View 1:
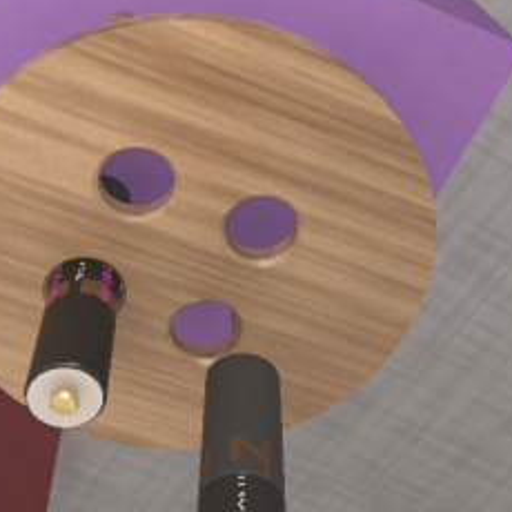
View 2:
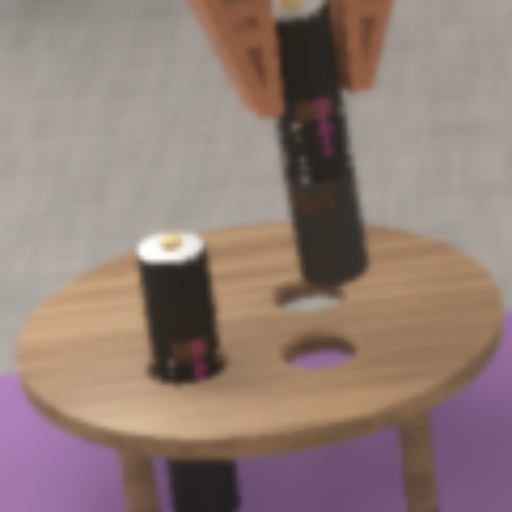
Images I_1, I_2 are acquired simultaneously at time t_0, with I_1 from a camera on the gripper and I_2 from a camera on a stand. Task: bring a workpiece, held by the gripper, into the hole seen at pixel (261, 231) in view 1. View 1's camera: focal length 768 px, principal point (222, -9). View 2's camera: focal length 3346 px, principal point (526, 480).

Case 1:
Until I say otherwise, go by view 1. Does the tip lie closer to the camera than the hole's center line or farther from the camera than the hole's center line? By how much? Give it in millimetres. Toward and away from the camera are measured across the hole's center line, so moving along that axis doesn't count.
farther, 16.0 mm

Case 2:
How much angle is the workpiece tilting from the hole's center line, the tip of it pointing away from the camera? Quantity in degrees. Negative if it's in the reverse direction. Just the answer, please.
-3

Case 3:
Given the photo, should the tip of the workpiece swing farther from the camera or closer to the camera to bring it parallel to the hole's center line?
farther

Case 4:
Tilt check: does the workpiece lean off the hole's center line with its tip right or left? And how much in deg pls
right, 5°

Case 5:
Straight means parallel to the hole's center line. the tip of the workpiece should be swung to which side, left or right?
left
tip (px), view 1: (242, 378)
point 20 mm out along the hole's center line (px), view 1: (276, 330)
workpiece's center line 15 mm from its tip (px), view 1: (241, 481)
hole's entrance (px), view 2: (310, 293)
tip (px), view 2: (335, 270)
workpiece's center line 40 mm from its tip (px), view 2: (295, 29)
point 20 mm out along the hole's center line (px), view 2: (296, 174)
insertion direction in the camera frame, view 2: [0.08, 0.88, 0.48]
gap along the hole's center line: 10.8 mm
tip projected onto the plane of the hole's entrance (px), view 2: (342, 335)
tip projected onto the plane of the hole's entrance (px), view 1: (237, 323)

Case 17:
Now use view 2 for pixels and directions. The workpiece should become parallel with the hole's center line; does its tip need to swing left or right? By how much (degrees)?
left, 3°

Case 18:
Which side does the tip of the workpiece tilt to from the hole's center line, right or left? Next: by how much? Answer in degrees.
right, 3°
